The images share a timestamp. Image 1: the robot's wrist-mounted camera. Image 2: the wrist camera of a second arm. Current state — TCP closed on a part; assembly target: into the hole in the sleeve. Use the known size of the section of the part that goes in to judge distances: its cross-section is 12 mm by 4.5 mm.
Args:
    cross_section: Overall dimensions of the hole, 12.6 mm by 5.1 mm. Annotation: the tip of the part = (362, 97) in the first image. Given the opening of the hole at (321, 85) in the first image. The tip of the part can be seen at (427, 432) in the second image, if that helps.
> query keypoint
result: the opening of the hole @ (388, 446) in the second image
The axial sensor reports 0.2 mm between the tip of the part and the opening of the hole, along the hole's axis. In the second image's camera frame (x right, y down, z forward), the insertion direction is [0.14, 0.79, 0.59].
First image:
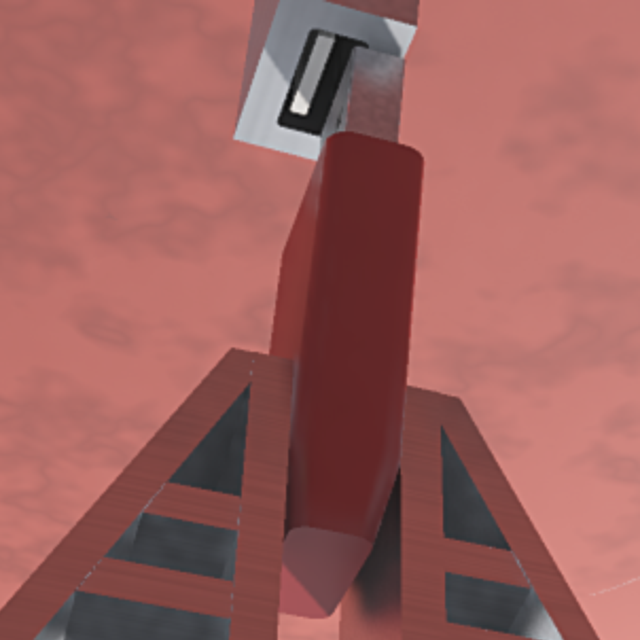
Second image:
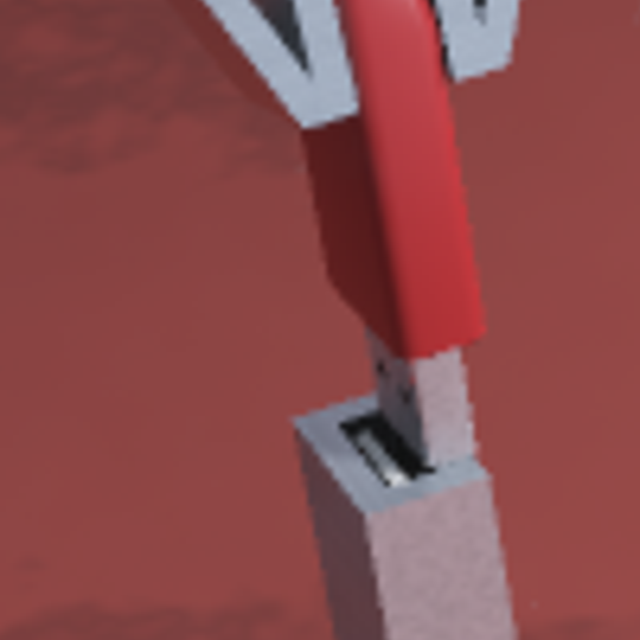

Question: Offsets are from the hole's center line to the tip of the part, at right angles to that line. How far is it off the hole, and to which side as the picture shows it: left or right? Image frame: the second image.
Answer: 4 mm to the right
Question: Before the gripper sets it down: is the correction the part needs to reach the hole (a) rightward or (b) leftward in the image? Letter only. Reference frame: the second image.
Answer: b
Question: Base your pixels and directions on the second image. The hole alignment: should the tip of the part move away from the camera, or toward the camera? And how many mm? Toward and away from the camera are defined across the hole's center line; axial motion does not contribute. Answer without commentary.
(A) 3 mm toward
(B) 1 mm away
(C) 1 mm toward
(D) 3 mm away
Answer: C
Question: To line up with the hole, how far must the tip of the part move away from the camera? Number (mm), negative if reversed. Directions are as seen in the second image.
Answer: -1
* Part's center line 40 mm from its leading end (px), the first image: (319, 500)
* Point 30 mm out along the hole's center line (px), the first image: (285, 376)
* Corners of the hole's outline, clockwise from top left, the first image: (310, 26), (370, 43), (330, 140), (274, 125)
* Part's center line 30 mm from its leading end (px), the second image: (372, 116)
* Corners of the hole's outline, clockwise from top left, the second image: (336, 424), (390, 406), (442, 470), (386, 488)
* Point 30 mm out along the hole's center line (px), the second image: (331, 131)
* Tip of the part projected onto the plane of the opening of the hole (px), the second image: (427, 433)
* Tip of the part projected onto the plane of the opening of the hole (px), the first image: (362, 96)
